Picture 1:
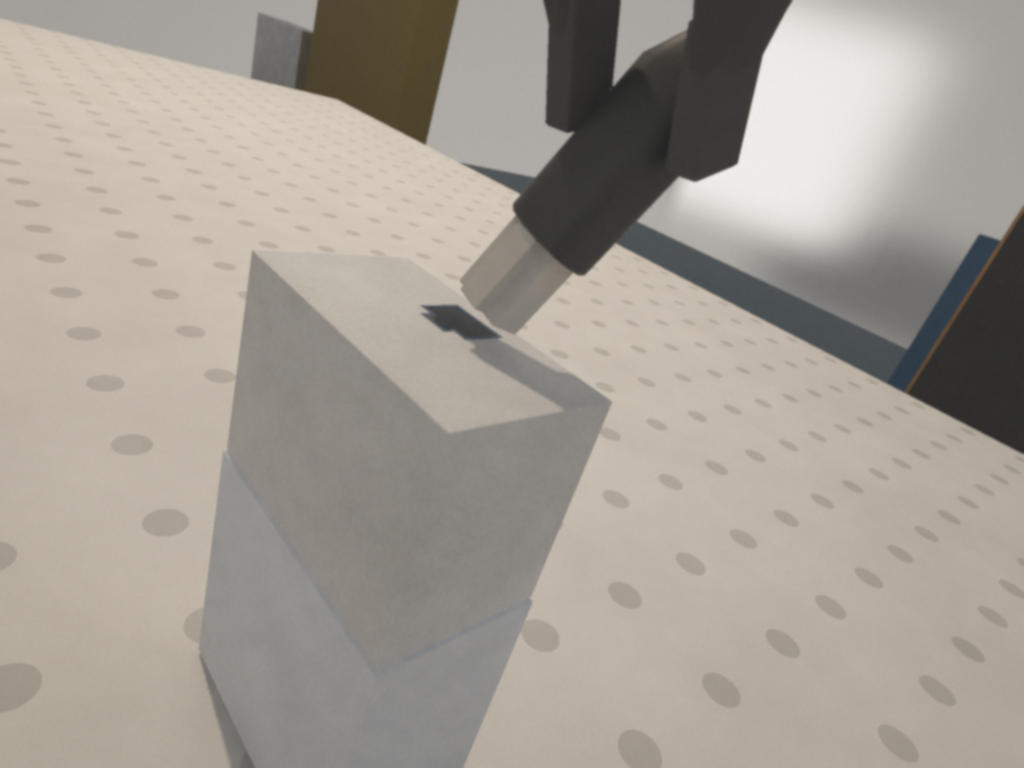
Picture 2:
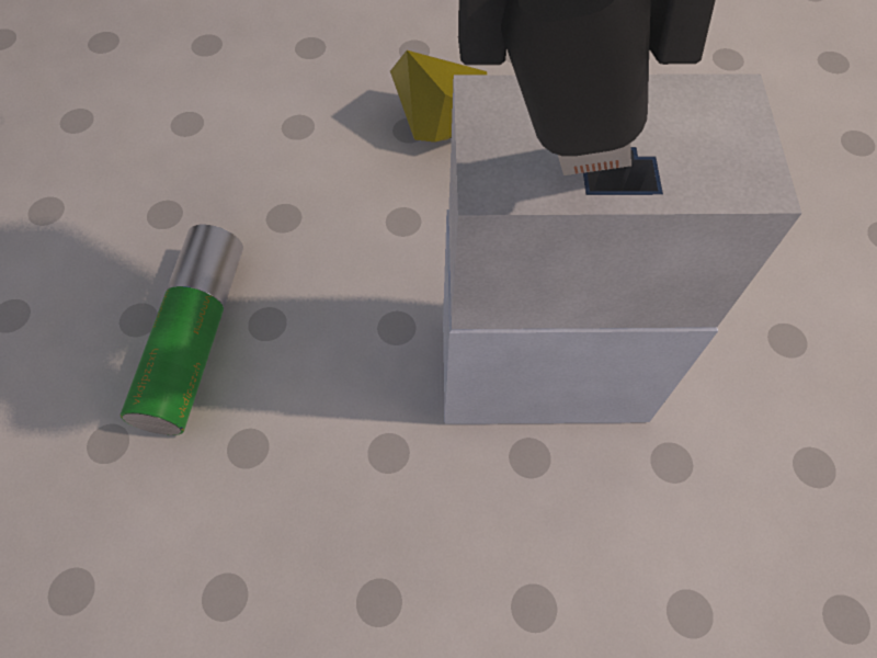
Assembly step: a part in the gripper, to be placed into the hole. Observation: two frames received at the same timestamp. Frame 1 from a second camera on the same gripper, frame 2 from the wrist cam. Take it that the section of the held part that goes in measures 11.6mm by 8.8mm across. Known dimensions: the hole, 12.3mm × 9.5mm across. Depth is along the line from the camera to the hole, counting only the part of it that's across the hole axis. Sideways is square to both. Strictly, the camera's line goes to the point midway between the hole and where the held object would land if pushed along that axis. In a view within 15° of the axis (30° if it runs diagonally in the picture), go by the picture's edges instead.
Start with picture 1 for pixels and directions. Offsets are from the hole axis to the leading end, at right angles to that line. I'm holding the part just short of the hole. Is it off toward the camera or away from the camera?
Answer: It's off toward the camera.
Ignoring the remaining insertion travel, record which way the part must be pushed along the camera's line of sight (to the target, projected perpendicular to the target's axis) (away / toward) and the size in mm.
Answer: Away, 4 mm
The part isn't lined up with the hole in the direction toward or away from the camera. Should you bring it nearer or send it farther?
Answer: Farther
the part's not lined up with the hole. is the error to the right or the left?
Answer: to the right
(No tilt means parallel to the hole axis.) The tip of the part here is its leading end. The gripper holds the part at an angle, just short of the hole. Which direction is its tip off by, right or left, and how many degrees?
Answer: Left, 24.5 degrees
